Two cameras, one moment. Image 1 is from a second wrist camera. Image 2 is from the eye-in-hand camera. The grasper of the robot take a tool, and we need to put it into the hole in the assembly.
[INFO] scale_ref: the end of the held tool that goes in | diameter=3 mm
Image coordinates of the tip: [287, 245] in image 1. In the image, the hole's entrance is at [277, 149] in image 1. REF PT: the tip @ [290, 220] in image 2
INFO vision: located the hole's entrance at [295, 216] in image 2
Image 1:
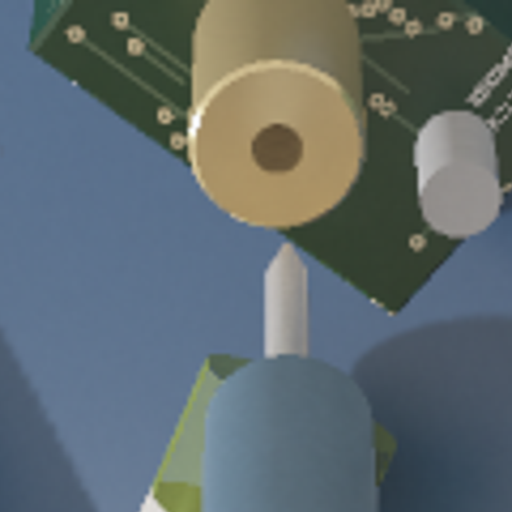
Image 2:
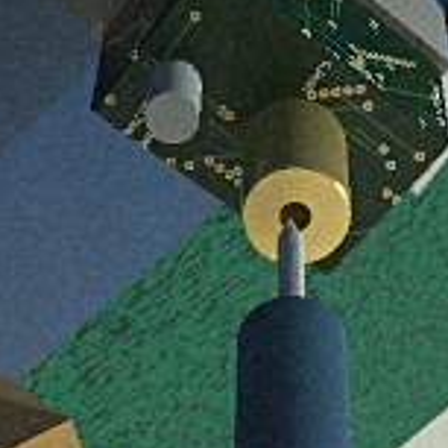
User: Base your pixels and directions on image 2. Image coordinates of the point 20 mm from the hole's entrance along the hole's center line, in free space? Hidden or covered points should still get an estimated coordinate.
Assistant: [296, 312]
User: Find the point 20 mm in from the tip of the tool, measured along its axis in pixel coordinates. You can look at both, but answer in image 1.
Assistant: [288, 395]
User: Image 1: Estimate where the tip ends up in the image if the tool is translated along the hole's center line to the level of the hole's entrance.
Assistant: [286, 196]
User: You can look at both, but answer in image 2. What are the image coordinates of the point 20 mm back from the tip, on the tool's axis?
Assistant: [291, 320]
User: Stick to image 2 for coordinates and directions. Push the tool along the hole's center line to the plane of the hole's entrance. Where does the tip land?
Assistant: [289, 187]
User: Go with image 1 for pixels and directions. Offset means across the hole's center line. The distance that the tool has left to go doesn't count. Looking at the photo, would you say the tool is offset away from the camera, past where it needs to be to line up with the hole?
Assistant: Yes
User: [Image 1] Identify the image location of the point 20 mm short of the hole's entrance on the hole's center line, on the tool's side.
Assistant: [278, 289]
